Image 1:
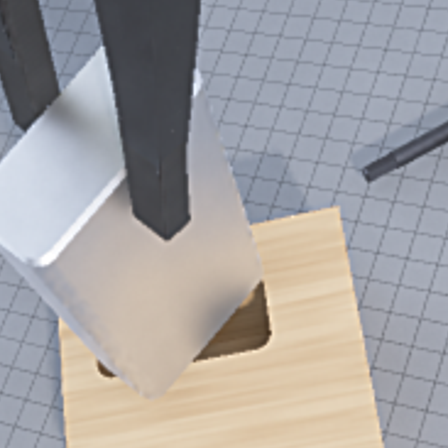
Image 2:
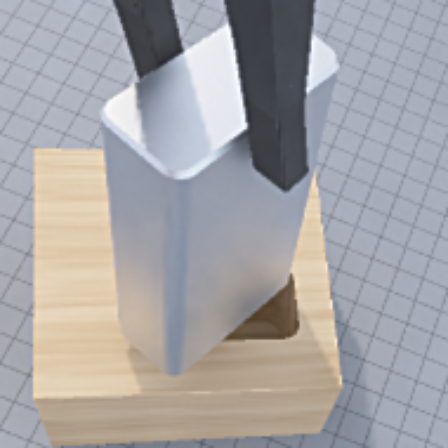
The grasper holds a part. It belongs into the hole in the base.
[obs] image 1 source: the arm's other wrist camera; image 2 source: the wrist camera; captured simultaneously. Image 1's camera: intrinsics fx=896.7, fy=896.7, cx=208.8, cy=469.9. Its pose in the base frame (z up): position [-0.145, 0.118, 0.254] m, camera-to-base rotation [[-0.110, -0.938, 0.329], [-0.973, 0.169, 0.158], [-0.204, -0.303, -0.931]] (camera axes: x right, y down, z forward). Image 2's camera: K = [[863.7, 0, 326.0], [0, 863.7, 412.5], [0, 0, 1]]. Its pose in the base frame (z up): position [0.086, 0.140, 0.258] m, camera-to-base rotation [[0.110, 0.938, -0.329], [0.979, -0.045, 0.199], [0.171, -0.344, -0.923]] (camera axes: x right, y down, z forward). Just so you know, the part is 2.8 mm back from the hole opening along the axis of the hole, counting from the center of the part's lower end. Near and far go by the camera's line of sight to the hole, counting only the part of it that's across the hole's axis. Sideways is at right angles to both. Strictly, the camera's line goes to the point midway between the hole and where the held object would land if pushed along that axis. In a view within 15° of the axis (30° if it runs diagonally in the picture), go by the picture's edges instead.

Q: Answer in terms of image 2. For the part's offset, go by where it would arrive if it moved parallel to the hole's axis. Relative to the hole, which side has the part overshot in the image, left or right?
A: Left

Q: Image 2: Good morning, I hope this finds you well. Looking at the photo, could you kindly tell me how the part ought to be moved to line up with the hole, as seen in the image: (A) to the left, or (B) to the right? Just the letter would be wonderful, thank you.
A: B

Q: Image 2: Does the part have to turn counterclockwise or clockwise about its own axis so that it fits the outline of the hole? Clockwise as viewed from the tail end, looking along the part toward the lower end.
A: Clockwise

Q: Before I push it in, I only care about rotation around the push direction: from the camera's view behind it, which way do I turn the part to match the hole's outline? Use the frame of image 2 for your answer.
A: Clockwise

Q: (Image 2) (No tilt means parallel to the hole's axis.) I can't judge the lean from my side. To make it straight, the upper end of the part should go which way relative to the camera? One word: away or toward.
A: toward

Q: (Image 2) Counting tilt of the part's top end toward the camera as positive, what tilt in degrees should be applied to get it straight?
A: 4.3°

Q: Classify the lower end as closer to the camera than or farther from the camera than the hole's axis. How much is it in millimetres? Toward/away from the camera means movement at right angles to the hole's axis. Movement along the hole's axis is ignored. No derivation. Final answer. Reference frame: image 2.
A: 2 mm closer

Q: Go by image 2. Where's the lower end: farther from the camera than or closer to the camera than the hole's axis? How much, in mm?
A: 2 mm closer

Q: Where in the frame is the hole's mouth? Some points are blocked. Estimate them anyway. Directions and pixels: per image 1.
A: (180, 325)

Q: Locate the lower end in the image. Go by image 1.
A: (182, 315)

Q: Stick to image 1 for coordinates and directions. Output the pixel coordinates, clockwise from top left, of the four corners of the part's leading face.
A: (208, 231), (266, 271), (154, 402), (99, 358)

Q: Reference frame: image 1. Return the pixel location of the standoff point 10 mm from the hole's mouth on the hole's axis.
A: (171, 308)

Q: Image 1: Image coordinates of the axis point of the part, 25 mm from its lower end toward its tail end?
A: (158, 274)

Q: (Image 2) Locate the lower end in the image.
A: (206, 303)

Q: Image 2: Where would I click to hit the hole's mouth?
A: (211, 303)

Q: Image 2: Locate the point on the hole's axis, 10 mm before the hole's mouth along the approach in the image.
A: (212, 285)

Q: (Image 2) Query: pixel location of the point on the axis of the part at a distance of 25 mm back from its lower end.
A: (211, 250)

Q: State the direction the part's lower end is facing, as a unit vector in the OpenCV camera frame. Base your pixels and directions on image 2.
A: [-0.17, 0.41, 0.89]

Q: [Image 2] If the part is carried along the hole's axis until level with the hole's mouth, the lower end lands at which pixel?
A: (206, 307)

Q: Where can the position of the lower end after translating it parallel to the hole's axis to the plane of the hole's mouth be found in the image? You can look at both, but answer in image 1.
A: (184, 319)

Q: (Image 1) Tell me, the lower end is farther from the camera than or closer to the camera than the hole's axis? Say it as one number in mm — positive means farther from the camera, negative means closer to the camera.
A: +1
